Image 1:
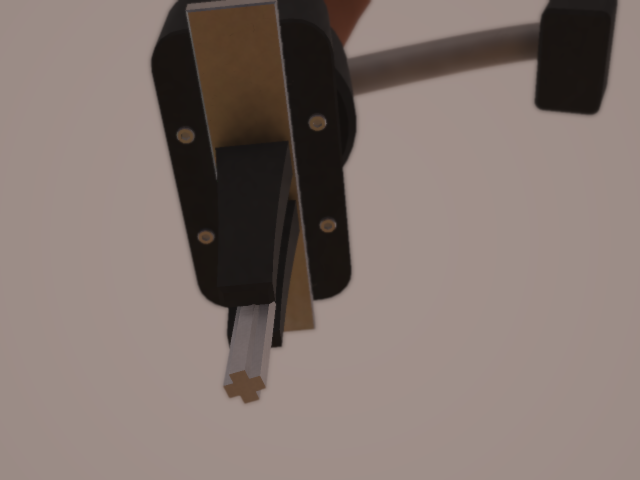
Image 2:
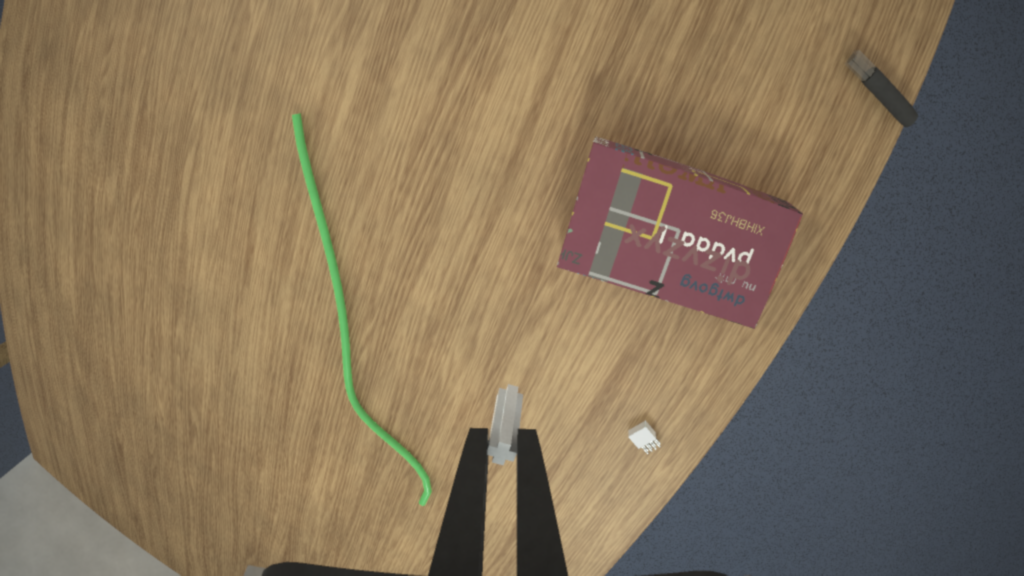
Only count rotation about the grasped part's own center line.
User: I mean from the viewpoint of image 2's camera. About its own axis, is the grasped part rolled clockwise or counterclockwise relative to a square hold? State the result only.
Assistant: clockwise

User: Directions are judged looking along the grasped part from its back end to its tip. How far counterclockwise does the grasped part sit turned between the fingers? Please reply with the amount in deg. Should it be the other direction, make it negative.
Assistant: -15

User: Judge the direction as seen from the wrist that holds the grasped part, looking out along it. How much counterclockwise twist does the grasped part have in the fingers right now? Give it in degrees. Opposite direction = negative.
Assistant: -15

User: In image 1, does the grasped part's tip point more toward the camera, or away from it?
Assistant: toward
